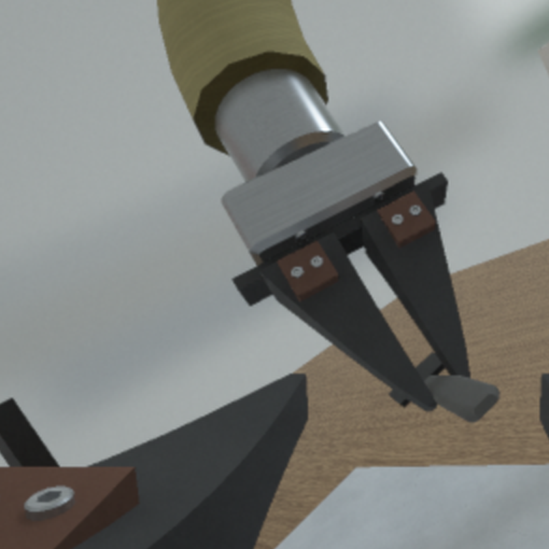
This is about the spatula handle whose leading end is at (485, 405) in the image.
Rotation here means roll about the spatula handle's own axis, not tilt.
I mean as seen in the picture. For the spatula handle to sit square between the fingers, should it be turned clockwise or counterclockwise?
clockwise
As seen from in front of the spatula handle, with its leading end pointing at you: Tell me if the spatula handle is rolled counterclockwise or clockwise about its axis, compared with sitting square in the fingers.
counterclockwise
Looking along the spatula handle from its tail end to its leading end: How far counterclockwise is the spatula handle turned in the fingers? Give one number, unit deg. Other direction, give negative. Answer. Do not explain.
-13
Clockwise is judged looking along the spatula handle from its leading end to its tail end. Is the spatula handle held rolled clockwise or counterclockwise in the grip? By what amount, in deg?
counterclockwise, 13 degrees
